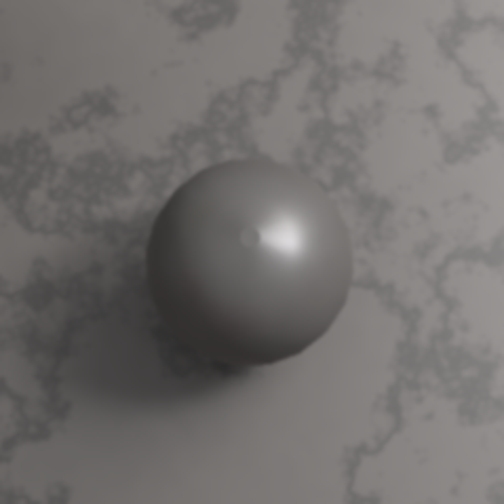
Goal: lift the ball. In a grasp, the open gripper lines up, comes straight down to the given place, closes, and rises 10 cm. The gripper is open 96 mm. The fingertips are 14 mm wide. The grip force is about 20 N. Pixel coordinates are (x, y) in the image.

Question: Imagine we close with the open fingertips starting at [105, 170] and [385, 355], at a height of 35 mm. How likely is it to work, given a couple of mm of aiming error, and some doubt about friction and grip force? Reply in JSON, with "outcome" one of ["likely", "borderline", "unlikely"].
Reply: {"outcome": "likely"}
